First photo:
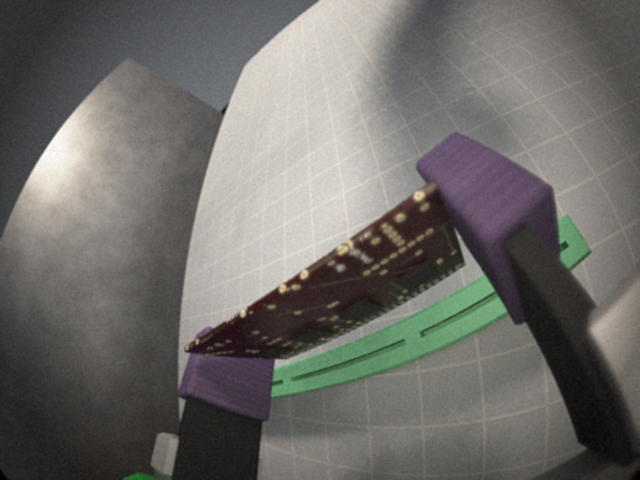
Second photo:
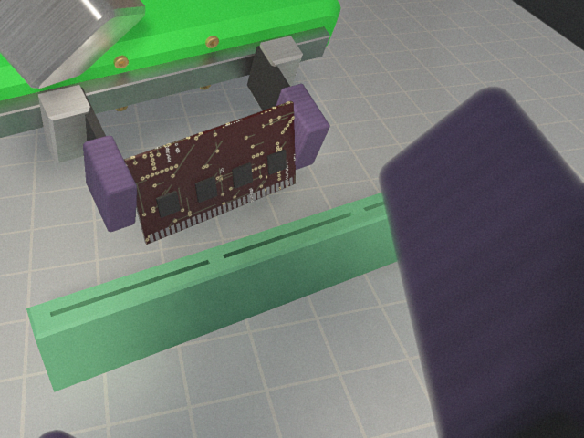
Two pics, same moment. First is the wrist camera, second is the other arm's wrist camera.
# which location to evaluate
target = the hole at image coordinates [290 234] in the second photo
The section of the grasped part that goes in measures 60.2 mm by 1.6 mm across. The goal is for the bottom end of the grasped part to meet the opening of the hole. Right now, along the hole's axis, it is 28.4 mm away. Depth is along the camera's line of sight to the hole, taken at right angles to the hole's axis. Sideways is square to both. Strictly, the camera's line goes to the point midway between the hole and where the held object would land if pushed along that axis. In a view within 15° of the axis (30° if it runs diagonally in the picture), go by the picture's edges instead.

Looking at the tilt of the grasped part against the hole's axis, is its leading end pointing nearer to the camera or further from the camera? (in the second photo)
further
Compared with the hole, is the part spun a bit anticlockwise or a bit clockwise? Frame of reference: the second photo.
anticlockwise
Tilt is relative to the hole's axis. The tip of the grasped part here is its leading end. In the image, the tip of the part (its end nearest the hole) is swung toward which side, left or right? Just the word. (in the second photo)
right
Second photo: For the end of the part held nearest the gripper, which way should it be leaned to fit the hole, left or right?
right
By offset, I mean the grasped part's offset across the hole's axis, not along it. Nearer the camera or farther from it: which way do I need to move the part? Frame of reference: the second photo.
Farther from it.
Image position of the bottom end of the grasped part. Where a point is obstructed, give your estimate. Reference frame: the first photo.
(364, 321)
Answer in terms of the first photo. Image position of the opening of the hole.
(339, 366)
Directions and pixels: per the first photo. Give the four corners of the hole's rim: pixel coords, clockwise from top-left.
(290, 377), (403, 339), (405, 344), (291, 381)
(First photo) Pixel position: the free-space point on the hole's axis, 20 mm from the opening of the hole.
(307, 370)
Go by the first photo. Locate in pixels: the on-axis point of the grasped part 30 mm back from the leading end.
(287, 306)
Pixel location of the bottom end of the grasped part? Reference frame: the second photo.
(224, 211)
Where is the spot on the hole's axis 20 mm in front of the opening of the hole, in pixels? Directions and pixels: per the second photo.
(292, 196)
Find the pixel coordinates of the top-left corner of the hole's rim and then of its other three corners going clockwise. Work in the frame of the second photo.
(223, 254), (350, 212), (353, 215), (225, 258)
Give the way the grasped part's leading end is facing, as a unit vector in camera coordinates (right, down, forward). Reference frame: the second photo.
[0.02, 0.74, 0.67]
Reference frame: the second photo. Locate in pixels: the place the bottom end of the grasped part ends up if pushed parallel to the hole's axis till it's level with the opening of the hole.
(226, 268)
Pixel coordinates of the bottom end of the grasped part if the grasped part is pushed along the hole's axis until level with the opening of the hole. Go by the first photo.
(402, 323)
